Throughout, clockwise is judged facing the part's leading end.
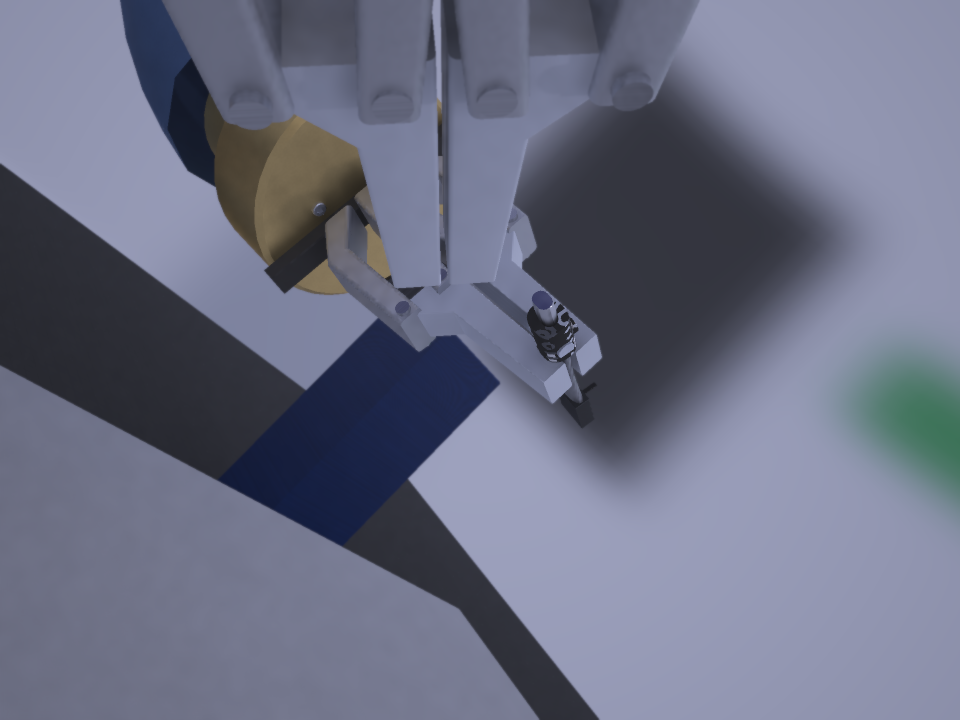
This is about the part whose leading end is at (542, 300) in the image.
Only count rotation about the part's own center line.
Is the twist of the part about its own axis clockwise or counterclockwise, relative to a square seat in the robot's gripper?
Clockwise

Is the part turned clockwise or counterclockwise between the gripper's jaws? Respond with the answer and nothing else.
Clockwise
